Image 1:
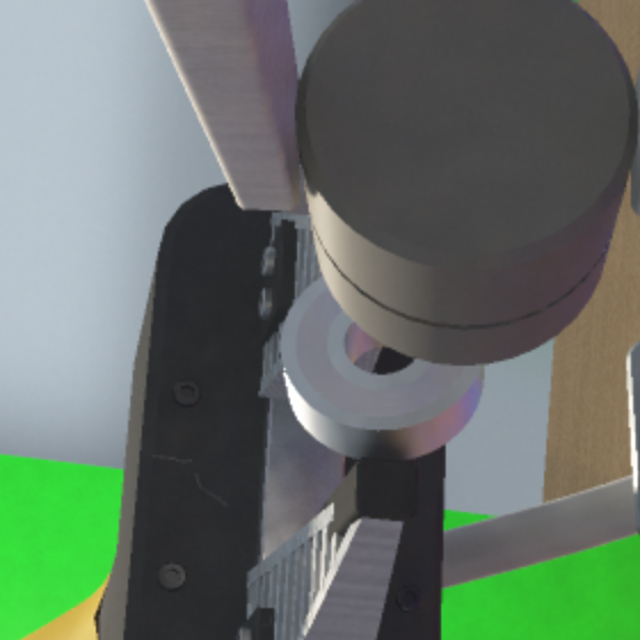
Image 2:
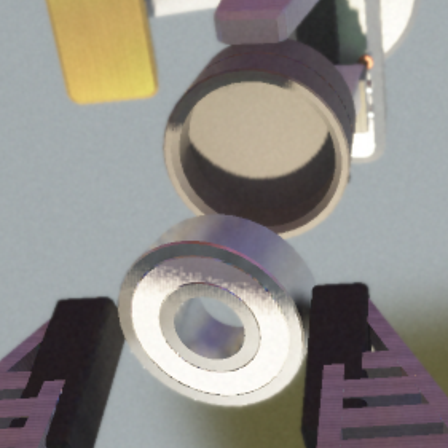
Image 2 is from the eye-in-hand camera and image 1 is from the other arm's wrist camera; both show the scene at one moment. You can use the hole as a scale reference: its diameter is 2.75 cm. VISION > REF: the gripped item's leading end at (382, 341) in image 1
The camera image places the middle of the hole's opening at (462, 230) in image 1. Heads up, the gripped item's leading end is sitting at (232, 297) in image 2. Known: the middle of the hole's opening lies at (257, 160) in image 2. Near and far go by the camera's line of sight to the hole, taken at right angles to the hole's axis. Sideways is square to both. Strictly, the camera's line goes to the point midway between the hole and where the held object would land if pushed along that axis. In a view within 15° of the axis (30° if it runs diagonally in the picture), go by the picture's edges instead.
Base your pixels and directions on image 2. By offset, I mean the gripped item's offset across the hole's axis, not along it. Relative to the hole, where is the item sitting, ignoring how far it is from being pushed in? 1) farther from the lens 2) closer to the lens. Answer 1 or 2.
1

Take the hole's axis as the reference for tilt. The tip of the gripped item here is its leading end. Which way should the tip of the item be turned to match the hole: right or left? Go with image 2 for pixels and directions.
Left
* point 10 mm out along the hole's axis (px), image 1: (460, 271)
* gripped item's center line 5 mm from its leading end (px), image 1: (384, 362)
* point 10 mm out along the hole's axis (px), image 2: (247, 182)
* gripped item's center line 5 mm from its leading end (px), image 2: (219, 314)
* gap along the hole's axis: 30.2 mm
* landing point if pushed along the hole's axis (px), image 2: (262, 210)
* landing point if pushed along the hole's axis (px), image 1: (373, 231)
